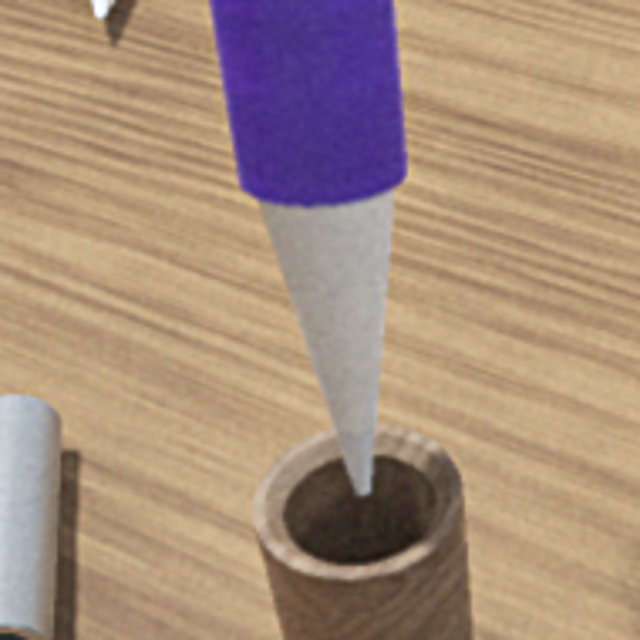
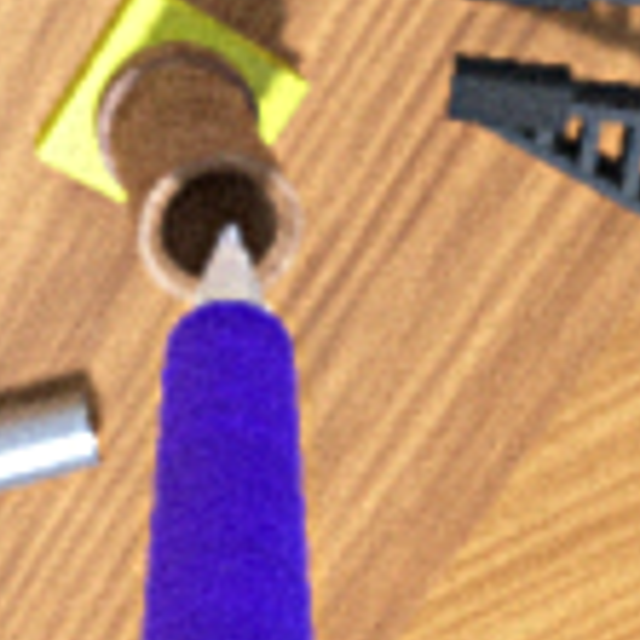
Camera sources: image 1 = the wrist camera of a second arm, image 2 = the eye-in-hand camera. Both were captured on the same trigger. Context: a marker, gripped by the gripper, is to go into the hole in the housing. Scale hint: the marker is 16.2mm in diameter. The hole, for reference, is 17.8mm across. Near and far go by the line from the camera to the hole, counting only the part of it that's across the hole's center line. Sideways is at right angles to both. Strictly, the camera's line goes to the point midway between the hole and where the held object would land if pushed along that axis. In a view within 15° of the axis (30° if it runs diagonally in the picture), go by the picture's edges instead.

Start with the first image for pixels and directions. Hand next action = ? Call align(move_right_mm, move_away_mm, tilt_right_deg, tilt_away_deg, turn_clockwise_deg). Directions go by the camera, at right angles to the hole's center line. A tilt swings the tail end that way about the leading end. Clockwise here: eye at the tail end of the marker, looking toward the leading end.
align(-0.5, 1.0, -1, -10, 0)
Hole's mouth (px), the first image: (358, 496)
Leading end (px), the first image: (362, 490)
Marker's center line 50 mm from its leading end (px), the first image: (309, 53)
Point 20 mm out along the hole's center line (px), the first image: (338, 367)
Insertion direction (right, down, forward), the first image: [-0.02, 0.71, 0.70]
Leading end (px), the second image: (230, 231)
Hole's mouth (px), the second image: (221, 231)
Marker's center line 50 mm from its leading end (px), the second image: (229, 403)
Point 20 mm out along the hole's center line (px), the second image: (246, 289)
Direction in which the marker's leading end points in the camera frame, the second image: [0.00, -0.44, 0.90]
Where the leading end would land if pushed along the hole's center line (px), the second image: (228, 226)
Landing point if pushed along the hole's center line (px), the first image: (364, 502)
